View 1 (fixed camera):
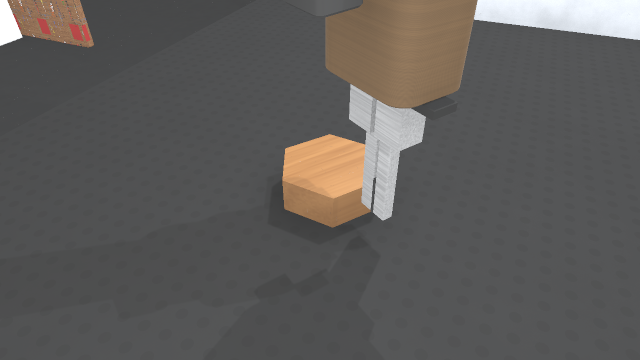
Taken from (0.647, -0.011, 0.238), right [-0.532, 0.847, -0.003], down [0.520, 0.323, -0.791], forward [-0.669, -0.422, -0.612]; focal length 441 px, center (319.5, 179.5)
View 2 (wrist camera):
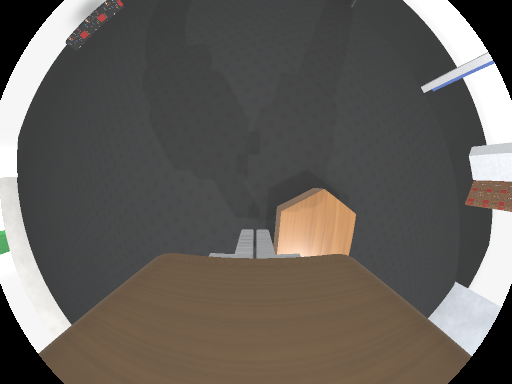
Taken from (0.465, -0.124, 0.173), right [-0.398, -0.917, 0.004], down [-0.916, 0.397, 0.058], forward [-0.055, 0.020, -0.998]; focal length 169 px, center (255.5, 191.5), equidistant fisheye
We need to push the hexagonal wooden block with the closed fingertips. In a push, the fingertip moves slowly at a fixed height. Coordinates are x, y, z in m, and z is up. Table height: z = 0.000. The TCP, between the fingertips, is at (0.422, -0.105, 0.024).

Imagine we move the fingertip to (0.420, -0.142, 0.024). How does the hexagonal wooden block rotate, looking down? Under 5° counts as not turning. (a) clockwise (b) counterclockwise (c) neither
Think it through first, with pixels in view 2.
The push goes from (255, 233) to (292, 220).
In view 2, it goes mostly right.
The center of mass is at (313, 232).
The push's line passes above the center of mass.
Pushing right, above the center of mass, turns it clockwise.
Answer: a

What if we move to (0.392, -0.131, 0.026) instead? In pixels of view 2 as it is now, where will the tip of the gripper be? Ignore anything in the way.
(293, 251)

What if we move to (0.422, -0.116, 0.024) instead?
(266, 229)
